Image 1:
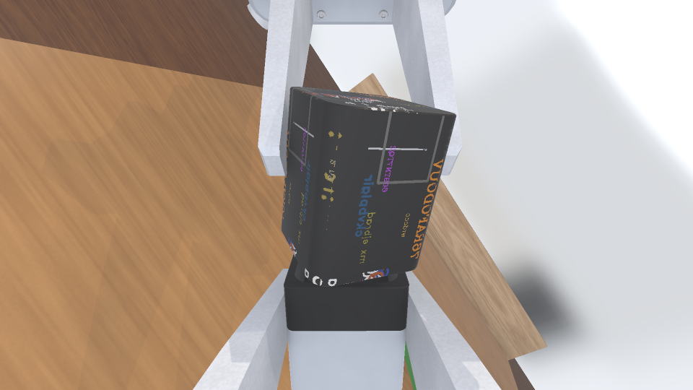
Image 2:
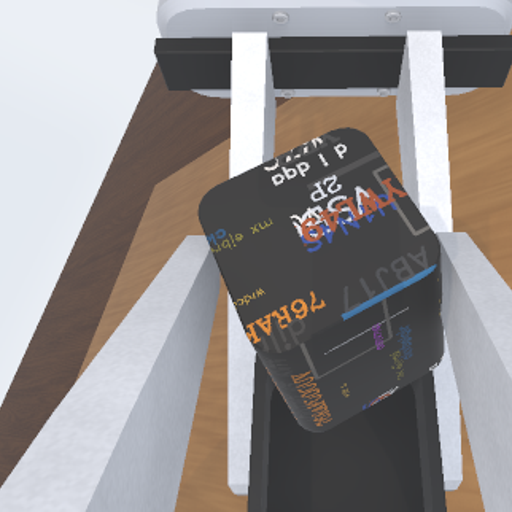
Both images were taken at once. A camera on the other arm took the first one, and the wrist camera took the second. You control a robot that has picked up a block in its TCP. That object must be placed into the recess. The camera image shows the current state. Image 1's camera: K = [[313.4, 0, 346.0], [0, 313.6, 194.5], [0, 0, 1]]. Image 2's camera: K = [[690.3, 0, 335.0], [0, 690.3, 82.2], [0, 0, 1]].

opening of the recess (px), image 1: (346, 256)
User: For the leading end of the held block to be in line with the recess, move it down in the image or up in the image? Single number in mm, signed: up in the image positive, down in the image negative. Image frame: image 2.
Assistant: -19.9
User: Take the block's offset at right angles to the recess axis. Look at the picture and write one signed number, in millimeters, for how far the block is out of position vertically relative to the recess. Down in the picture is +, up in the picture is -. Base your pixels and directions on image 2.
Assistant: -19.9 mm
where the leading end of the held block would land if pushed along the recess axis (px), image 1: (346, 285)
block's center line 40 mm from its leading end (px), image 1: (366, 115)
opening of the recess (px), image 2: (345, 439)
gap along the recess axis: 14.8 mm
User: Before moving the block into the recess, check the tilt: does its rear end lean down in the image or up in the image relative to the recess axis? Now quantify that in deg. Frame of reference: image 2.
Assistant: up, 4.4°
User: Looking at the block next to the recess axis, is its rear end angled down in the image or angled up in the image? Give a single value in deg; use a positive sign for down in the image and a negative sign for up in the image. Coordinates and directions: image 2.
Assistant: -4.4
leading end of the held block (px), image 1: (346, 244)
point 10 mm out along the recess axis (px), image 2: (346, 430)
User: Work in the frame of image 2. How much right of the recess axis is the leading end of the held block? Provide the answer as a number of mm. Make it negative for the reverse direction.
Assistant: -0.3
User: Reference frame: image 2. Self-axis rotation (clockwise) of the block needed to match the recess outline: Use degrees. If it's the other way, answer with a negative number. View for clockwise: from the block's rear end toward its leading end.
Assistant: 25.5
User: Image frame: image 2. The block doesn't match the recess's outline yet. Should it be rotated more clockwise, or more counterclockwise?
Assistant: It should be rotated more clockwise.
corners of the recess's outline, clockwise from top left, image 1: (305, 236), (387, 236), (400, 282), (292, 282)
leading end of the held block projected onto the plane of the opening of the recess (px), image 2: (343, 346)
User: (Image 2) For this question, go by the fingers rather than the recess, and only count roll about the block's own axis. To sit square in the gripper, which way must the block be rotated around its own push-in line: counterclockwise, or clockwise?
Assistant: It must be rotated clockwise, by 25.2 degrees.
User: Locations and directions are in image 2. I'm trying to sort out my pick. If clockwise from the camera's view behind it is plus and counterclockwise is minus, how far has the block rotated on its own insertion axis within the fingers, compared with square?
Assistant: -25.2°
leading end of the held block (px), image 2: (344, 326)
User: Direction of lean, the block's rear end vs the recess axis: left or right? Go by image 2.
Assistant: left
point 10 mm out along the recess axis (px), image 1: (346, 232)
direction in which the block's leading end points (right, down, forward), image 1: [-0.13, 0.92, 0.37]
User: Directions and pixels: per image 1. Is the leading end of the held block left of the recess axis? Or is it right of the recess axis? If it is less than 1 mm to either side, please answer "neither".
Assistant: neither
